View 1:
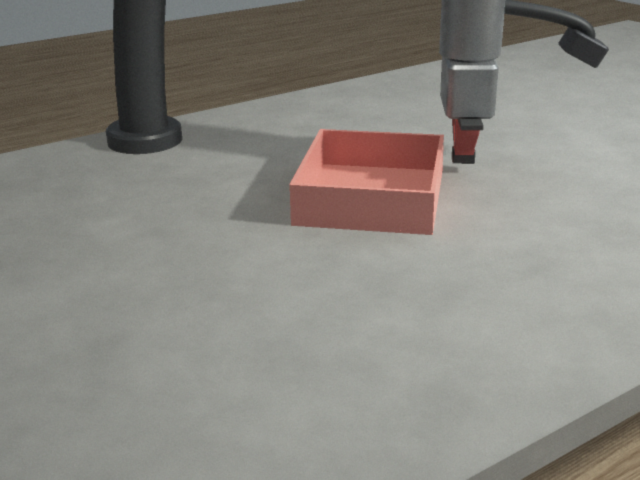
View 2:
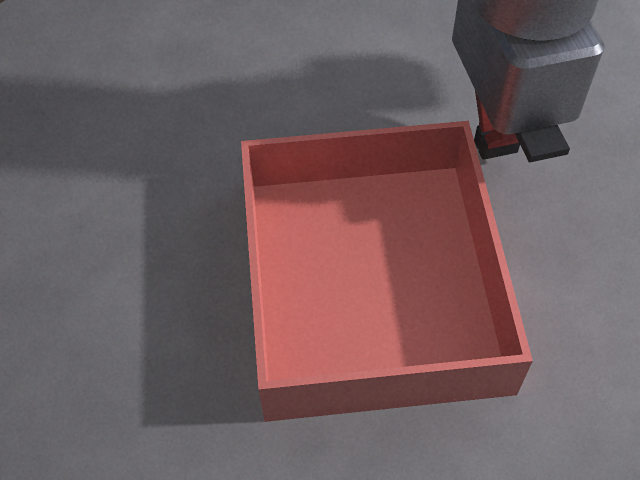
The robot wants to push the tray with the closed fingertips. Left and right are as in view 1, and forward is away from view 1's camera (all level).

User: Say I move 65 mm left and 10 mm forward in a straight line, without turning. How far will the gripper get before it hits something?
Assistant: About 10 mm
